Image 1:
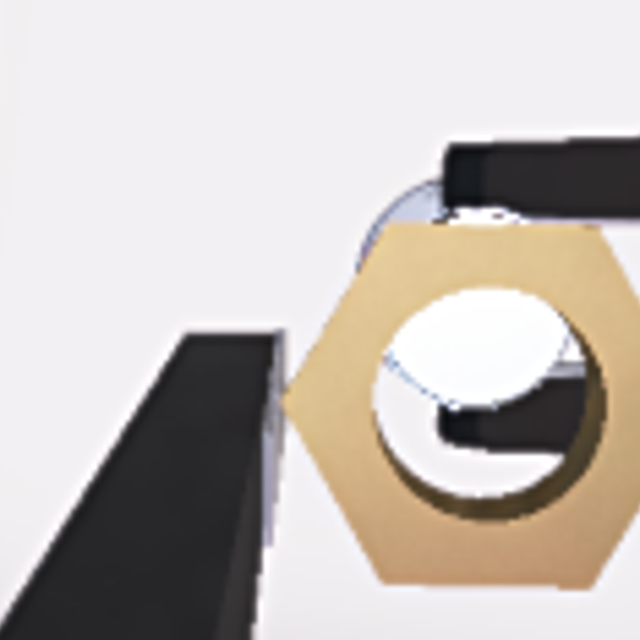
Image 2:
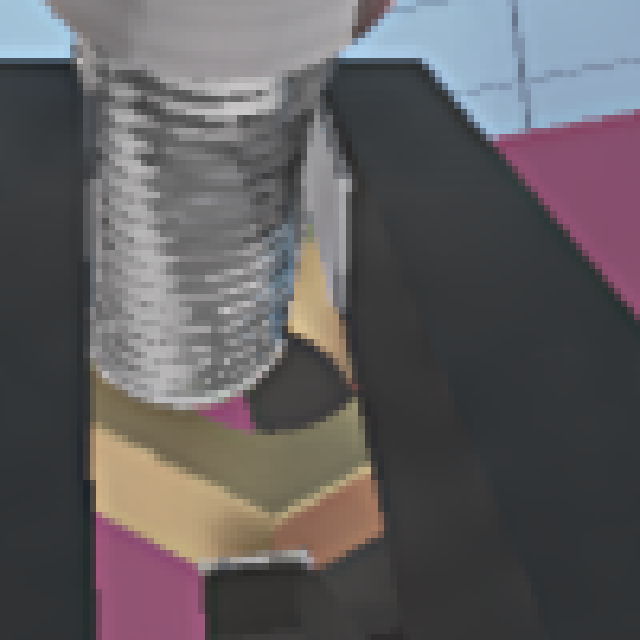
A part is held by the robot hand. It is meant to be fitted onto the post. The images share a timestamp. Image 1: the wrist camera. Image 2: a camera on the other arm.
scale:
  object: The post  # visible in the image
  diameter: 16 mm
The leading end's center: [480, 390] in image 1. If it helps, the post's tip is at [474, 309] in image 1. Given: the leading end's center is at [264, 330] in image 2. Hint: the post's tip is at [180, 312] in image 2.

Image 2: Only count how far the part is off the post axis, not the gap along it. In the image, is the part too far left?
No

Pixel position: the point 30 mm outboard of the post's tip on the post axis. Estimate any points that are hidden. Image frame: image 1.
[481, 330]

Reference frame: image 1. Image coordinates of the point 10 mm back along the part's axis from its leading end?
[487, 401]

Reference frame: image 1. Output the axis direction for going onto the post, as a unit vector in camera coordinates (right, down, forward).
[0.05, -0.04, 1.00]

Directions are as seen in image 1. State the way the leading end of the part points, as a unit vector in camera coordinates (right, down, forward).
[0.01, -0.04, 1.00]

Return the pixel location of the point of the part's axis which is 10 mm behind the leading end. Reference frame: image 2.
[255, 394]

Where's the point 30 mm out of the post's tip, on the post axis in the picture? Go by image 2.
[166, 480]

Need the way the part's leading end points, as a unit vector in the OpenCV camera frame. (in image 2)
[0.00, -0.59, -0.81]

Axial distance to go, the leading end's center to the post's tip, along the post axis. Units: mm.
1.8 mm

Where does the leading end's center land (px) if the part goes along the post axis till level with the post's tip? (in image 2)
[266, 318]

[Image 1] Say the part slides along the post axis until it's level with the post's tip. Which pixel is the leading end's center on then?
[480, 388]

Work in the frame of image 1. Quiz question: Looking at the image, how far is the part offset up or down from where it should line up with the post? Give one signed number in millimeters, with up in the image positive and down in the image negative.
-6.1 mm

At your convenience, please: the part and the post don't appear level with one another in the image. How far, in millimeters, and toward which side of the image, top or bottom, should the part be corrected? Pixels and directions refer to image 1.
Toward the top, 6.1 mm
